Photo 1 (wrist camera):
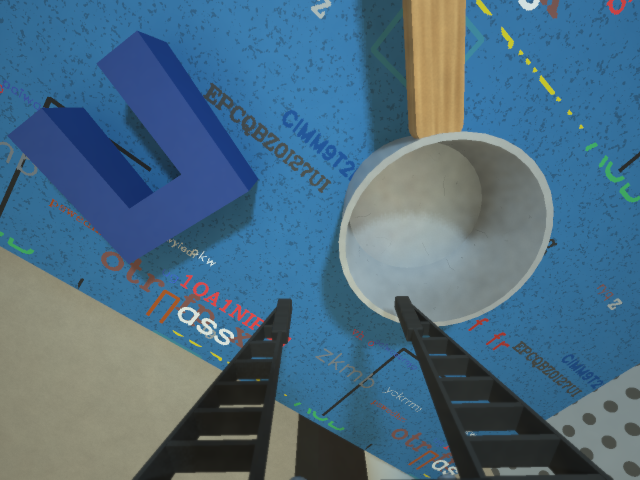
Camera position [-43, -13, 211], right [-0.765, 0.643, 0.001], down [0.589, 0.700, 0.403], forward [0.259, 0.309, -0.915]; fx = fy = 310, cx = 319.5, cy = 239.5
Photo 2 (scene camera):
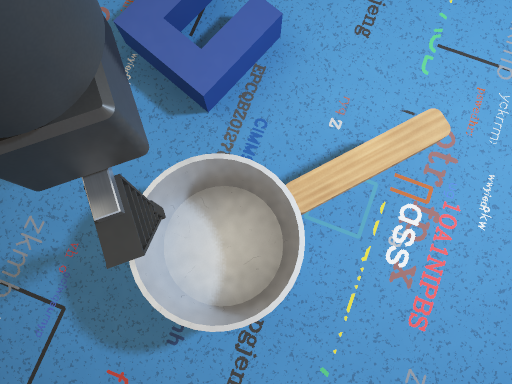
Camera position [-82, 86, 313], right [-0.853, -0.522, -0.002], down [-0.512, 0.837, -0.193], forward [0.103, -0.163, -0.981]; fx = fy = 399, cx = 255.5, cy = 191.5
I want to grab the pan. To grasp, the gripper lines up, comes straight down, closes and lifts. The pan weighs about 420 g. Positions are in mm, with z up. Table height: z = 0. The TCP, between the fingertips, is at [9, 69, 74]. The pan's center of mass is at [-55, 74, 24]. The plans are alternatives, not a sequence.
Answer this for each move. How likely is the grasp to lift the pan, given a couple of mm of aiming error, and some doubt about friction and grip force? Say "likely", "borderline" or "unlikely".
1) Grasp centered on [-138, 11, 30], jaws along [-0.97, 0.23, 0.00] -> unlikely
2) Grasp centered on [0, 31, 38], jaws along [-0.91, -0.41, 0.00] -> unlikely
